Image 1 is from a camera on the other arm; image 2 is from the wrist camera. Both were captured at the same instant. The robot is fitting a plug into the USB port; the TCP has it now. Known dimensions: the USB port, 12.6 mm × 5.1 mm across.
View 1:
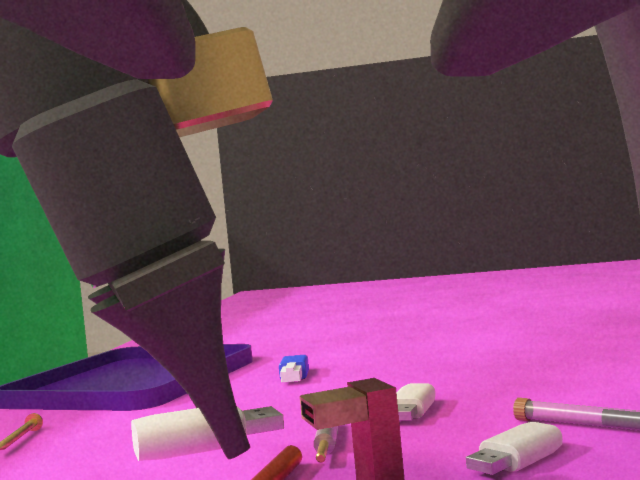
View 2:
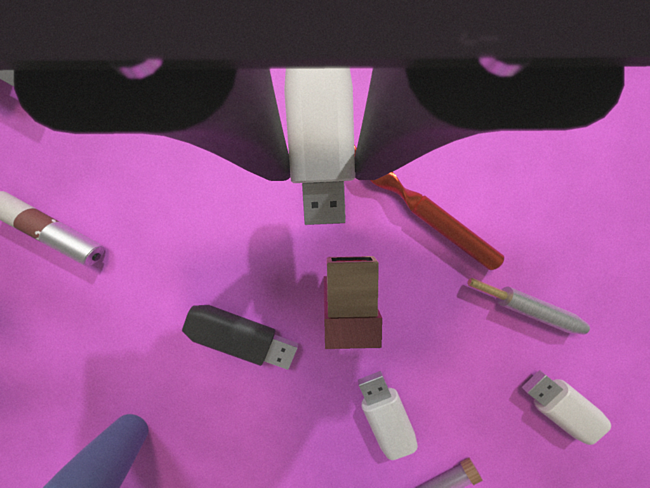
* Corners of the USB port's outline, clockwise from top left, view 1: (300, 400), (312, 408), (314, 424), (302, 415)
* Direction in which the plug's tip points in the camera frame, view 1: [0.94, -0.07, 0.35]
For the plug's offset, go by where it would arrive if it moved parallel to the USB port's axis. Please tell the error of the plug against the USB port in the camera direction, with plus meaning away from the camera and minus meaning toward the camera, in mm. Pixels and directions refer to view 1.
-8 mm
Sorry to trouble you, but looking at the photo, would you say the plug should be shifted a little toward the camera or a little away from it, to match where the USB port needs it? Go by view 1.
away
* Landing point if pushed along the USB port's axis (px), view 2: (325, 261)
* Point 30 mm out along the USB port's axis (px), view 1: (214, 429)
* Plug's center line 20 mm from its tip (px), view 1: (213, 427)
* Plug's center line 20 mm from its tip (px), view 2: (321, 152)
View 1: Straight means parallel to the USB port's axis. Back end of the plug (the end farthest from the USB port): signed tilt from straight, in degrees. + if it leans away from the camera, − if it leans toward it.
-2.1°
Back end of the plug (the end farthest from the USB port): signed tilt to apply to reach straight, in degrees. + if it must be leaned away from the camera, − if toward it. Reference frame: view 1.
2.1°
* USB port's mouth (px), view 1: (307, 412)
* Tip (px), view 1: (278, 417)
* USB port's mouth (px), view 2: (351, 259)
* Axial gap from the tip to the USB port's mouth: 12 mm
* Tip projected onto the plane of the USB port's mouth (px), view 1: (314, 410)
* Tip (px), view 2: (325, 223)
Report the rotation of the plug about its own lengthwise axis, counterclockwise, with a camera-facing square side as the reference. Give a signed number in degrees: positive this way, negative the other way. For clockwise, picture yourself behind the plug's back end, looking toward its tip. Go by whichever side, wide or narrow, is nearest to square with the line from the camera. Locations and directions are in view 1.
-15.0
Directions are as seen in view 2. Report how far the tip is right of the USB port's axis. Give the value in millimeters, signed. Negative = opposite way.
-8
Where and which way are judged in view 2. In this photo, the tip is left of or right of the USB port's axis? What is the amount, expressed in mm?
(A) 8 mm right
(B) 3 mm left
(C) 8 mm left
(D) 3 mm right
C
